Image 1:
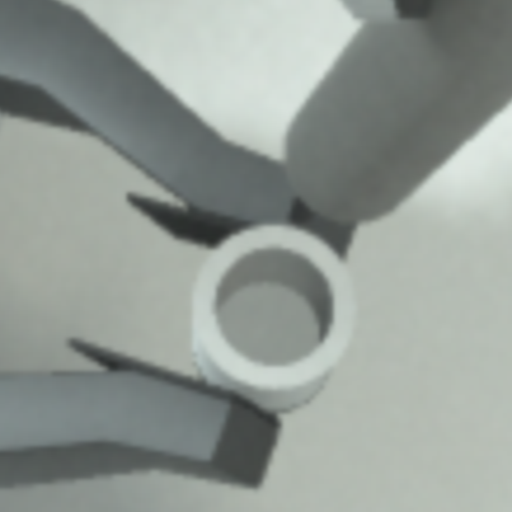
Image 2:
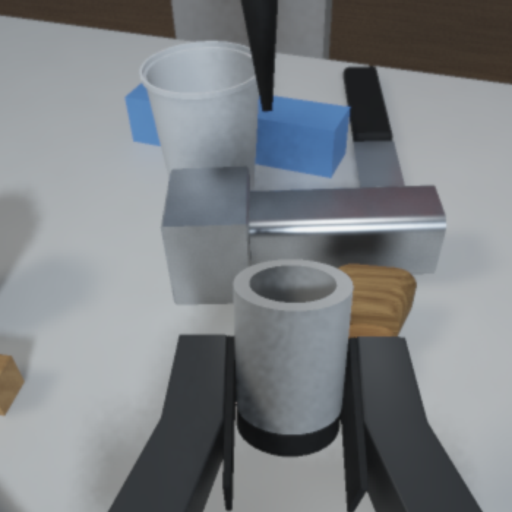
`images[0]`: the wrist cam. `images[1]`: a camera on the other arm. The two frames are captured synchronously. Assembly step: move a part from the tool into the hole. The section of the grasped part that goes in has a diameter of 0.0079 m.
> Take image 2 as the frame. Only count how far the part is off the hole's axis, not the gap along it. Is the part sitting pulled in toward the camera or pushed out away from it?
Pulled in toward the camera, 1.1 mm.

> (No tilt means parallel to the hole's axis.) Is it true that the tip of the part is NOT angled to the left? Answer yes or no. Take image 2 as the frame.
yes

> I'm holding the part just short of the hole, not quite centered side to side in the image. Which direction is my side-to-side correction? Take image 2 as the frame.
Rightward.

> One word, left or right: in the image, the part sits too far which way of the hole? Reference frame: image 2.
left

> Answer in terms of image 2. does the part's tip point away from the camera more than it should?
no

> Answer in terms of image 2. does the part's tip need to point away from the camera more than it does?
yes
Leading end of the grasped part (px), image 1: (294, 220)
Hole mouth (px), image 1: (274, 306)
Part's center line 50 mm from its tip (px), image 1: (418, 80)
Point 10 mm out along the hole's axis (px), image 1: (278, 292)
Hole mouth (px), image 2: (292, 283)
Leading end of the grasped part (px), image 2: (267, 111)
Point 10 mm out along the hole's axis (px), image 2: (294, 229)
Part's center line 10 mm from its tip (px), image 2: (262, 37)
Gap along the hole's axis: 28.9 mm
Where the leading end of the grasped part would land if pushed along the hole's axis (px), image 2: (265, 285)
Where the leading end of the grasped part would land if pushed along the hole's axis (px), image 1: (281, 269)
